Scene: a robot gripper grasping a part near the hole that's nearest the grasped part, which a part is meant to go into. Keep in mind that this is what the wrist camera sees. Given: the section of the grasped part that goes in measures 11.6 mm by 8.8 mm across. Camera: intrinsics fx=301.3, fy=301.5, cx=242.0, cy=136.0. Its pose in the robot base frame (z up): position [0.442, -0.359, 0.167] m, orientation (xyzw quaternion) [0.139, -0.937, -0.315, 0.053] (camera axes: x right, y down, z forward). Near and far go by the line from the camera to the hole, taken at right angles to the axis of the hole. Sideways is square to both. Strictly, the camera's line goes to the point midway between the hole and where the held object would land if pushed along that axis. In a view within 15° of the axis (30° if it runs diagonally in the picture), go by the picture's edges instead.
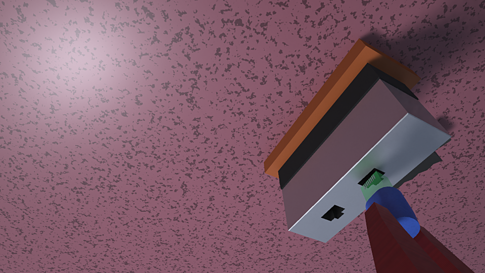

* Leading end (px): (373, 182)
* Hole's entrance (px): (371, 178)
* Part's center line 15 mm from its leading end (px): (383, 201)
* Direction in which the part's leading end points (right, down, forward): [0.11, -0.41, 0.91]
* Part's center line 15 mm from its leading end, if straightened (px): (385, 207)
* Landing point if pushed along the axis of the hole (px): (371, 178)

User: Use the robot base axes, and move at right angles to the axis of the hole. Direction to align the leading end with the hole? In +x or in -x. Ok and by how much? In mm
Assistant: 0.0 mm

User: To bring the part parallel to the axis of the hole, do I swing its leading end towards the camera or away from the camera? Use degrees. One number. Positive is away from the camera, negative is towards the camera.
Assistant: -14

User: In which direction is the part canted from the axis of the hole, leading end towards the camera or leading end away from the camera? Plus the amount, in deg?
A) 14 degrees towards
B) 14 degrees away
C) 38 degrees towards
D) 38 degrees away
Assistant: B

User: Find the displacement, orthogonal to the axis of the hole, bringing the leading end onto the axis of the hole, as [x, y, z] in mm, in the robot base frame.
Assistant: [0.0, 0.2, 0.0]

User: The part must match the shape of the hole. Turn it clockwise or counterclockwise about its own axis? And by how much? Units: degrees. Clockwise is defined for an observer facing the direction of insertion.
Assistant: 0 degrees

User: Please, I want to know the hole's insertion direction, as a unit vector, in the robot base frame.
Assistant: [0.00, 0.00, -1.00]

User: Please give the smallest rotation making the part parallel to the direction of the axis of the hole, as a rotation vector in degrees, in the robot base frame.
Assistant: [-10, -10, 0]
